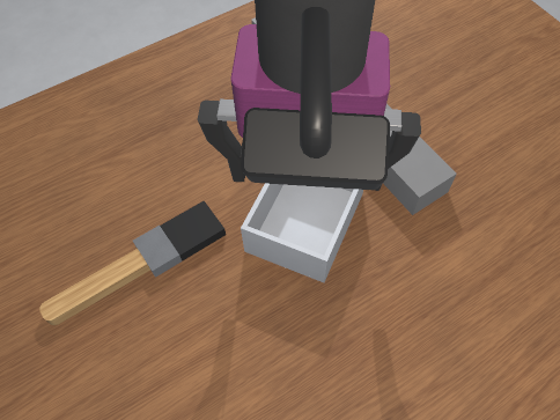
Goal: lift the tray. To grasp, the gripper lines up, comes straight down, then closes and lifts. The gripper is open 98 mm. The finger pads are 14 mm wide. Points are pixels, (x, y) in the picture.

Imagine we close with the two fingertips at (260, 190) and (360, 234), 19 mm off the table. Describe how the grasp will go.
It's held firmly, and lifts cleanly.
